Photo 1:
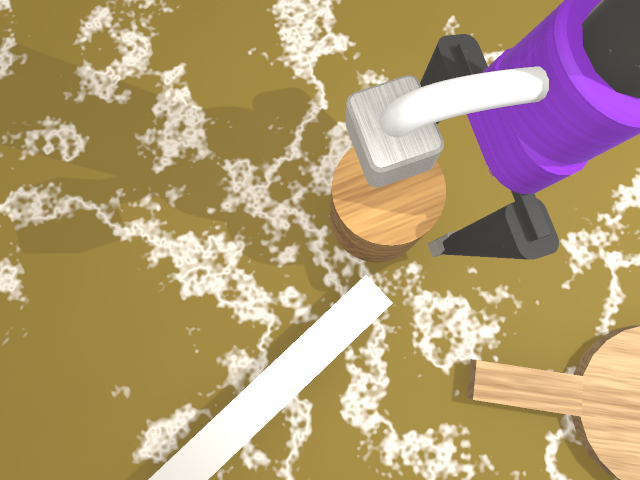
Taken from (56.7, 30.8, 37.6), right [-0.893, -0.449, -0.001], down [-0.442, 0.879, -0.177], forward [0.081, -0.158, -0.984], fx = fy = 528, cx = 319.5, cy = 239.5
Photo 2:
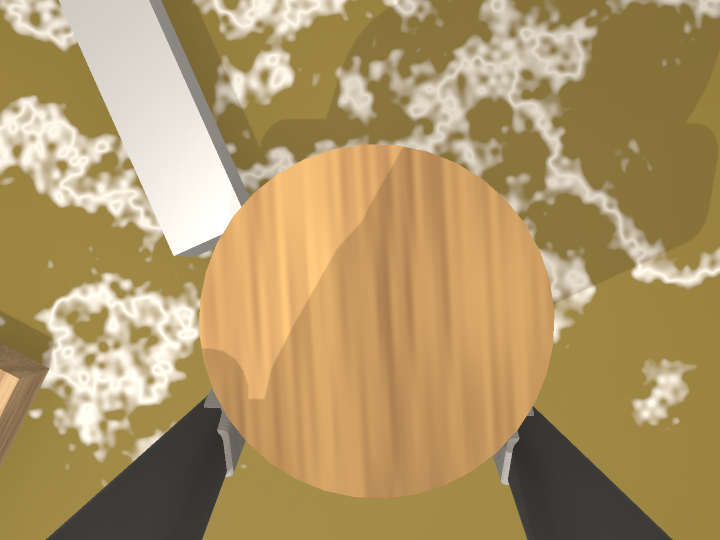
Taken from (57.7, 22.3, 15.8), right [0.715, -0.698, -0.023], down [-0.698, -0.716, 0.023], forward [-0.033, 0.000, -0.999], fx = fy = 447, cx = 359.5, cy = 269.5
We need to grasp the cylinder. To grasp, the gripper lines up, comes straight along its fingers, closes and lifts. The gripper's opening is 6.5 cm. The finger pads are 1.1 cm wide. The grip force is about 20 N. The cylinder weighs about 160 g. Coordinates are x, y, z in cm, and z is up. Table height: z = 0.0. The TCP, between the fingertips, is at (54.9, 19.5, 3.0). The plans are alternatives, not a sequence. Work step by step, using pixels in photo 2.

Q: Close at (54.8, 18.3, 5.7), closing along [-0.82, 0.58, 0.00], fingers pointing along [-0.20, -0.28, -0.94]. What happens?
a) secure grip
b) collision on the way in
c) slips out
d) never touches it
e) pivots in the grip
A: Open fingertips: (258, 493) and (540, 452)
Their height above the table: 5.7 cm
Way in: clear.
The fingers overlap it by 1.9 cm from their tips.
They meet a corner or a slope.
That's too steep for friction to hold.
Answer: c

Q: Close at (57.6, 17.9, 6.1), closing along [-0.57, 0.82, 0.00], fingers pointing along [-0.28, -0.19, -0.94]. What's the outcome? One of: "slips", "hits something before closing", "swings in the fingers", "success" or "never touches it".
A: Open fingertips: (360, 378) and (657, 438)
Their height above the table: 6.1 cm
Way in: a finger hits the cylinder at (327, 330).
Answer: hits something before closing
